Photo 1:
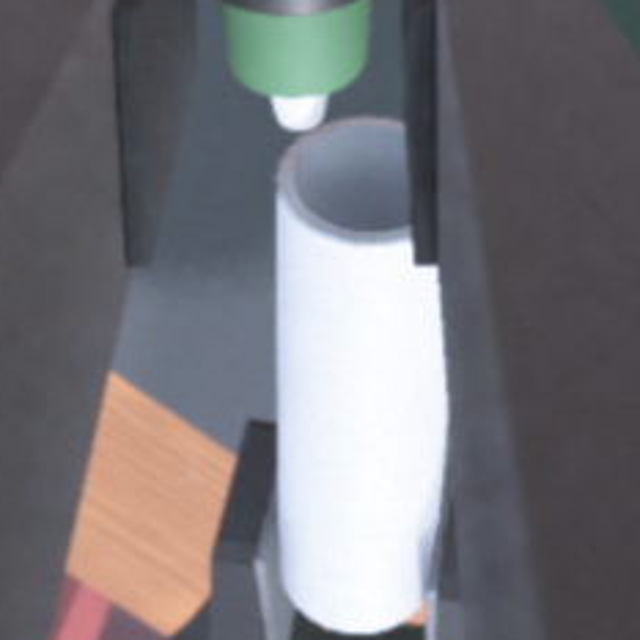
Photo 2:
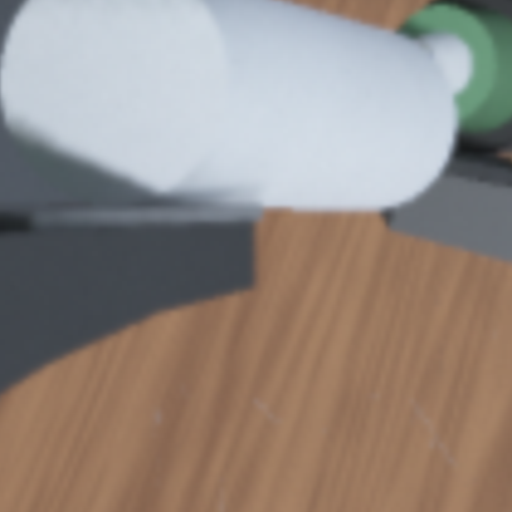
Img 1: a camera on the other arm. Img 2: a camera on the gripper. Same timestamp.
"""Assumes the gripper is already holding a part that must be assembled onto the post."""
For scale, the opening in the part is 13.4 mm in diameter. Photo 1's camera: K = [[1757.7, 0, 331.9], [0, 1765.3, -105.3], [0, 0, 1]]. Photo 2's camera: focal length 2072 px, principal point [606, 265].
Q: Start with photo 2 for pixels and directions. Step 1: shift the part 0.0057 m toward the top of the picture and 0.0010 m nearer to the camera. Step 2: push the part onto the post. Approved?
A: Not yet. Swing the part's rear end 3 degrees further from the camera, pivoting on its leading end. Then make that move, and slide it straight on.
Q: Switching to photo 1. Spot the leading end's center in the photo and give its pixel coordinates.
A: [370, 177]
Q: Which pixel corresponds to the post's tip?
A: [300, 113]
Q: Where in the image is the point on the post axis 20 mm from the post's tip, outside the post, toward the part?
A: [307, 276]
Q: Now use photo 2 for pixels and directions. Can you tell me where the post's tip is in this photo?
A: [416, 61]
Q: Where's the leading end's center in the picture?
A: [371, 119]
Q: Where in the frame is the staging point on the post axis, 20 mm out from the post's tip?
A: [335, 50]
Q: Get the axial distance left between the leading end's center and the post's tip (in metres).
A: 0.0079 m
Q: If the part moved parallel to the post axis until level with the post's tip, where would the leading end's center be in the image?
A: [401, 121]
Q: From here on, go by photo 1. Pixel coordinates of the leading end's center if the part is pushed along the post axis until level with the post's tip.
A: [369, 110]
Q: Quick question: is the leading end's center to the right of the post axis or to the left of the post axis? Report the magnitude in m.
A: Right, 0.0058 m
